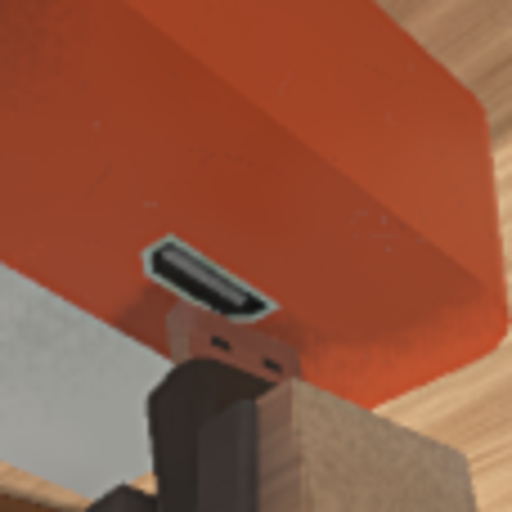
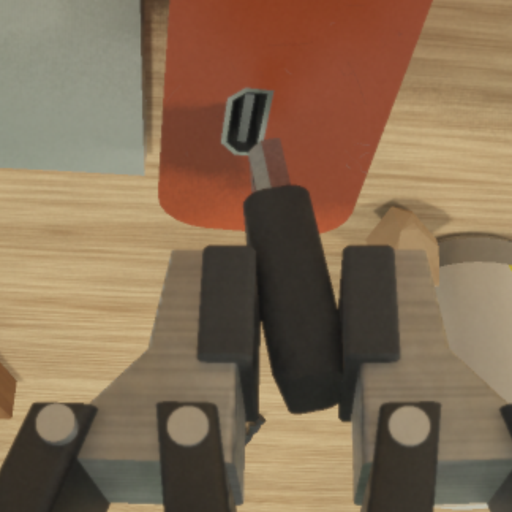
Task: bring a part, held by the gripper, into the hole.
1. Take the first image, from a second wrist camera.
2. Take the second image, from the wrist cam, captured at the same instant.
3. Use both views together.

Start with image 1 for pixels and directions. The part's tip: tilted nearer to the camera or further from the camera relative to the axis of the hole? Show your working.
Tip at (227, 336)
10 mm back along its center line: (240, 414)
If it were straight, that would be at (225, 424)
The difference has a component of 8.3 px nearer to the camera
At about 5.68 px/mm, that's 8.3 / 5.68 = 1.5 mm
Its rear end leans asin(1.5 / 10) = 9° that way, so its tip points further from the camera
So: Further

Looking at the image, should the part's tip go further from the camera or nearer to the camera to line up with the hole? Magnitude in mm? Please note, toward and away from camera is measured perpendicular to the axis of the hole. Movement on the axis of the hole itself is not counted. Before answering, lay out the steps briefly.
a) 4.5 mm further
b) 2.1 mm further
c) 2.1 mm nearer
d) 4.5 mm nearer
Image 1: tip at (227, 336), hole at (205, 284)
Image 2: tip at (265, 167), hole at (245, 122)
Let g be the gap along the axis, d the offset away from image 1's camera, and s the offset to the right in image 1
s ≈ 2.3 mm
In image 1 it looks 5.0 mm out along the axis: 0.79 g + 0.61 d - 0.01 s = 5.0
In image 2 it looks 3.1 mm across the axis (right is positive): -0.76 d + 0.65 s = 3.1
Solving: g = 8.0 mm, d = -2.1 mm
So: b

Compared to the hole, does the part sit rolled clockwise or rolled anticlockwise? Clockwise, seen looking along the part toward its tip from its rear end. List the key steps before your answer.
Across its tip, its midline runs from (167, 311) to (283, 360)
Matched to the hole, that would run from (175, 304) to (275, 366)
So it's rolled about 9° anticlockwise
So: Anticlockwise

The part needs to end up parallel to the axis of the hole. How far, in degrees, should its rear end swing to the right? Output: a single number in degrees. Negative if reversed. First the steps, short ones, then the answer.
Tip at (227, 336)
10 mm back along its center line: (240, 414)
If it were straight, that would be at (225, 424)
The difference has a component of 14.2 px to the right
At about 10.75 px/mm, that's 14.2 / 10.75 = 1.3 mm
Its rear end leans asin(1.3 / 10) = 7° that way, so its tip points to the left
So: -7
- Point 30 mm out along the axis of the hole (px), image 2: (238, 301)
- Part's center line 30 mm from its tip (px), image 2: (306, 356)
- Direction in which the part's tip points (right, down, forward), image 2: [-0.20, -0.86, 0.47]
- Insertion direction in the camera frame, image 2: [0.00, -0.87, 0.50]
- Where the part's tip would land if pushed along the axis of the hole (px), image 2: (266, 125)
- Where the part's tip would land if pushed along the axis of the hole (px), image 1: (228, 271)

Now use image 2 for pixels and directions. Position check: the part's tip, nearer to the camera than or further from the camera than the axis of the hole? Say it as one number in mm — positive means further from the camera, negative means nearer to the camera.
0.4
